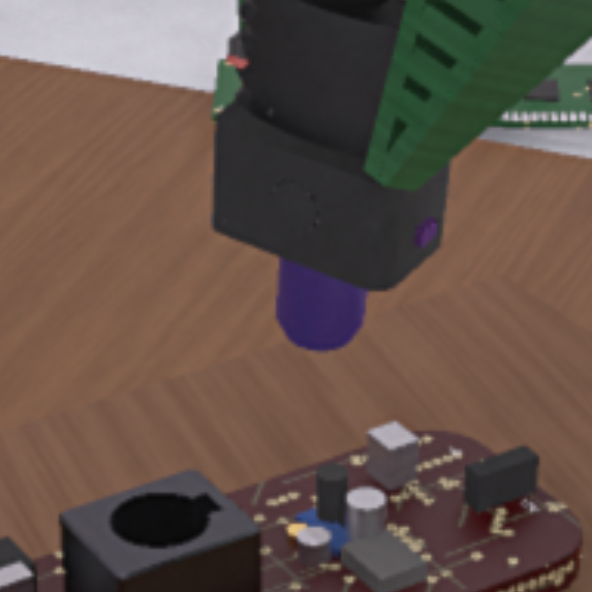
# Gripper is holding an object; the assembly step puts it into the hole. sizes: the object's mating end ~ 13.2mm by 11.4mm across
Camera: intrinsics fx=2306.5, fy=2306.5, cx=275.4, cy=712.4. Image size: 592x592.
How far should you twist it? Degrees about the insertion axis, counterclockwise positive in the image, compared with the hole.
-26
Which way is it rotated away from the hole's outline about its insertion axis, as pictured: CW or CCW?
CCW
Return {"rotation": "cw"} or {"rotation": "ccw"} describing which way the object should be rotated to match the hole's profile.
{"rotation": "cw"}
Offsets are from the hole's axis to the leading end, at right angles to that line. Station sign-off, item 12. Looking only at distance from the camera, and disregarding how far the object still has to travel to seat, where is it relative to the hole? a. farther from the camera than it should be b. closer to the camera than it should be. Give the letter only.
a
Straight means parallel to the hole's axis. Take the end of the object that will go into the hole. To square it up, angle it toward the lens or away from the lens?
Toward the lens
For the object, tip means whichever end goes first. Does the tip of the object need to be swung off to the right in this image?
Yes.
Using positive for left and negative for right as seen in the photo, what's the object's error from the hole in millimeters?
-20.6 mm
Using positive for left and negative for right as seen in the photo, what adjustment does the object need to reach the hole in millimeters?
+20.6 mm
